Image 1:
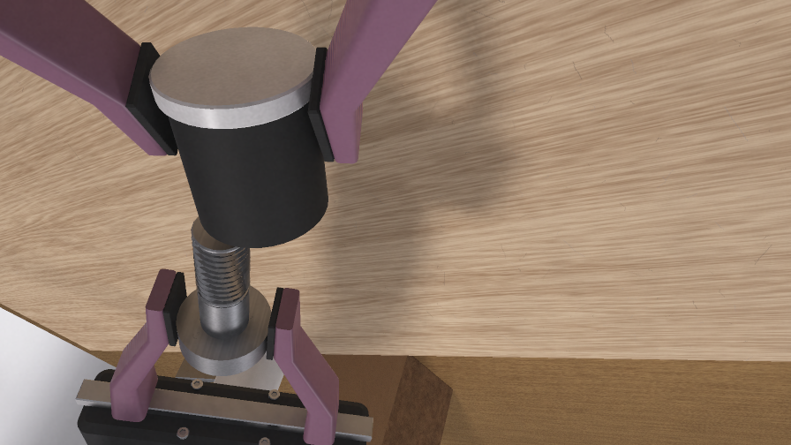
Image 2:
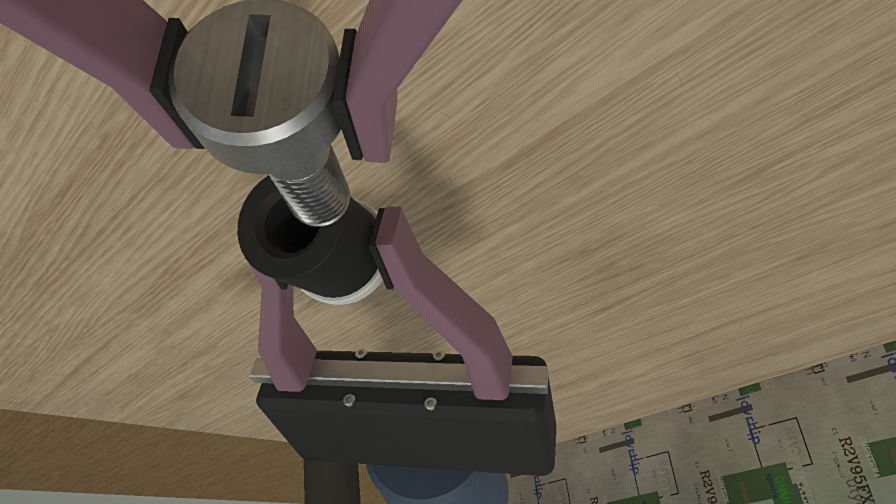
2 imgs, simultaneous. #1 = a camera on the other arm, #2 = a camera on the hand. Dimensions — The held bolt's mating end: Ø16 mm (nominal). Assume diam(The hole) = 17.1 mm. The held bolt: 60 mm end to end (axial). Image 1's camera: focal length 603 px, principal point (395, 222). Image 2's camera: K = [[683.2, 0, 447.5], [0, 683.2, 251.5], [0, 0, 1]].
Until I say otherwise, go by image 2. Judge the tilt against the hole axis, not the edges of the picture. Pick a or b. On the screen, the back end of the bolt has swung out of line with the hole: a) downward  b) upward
b
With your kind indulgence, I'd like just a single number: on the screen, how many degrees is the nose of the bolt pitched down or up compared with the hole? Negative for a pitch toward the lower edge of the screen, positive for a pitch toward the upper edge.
-6°
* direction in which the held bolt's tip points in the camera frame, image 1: [0.19, -0.63, -0.75]
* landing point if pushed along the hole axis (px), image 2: (338, 211)
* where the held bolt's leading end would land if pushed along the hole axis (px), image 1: (211, 195)
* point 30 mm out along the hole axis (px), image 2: (230, 188)
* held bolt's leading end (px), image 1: (220, 228)
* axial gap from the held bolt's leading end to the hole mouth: 11.7 mm
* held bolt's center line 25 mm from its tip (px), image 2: (297, 155)
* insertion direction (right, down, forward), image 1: [-0.01, -0.74, -0.67]
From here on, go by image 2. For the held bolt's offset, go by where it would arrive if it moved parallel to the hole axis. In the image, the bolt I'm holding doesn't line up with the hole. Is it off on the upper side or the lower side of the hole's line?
upper
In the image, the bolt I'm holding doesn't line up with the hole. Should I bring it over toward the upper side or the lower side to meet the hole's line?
lower
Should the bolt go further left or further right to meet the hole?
left
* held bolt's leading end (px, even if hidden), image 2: (320, 199)
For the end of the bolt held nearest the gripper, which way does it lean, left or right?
right
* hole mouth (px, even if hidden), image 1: (264, 204)
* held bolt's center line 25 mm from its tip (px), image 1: (223, 280)
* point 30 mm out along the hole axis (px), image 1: (281, 284)
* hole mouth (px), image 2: (288, 221)
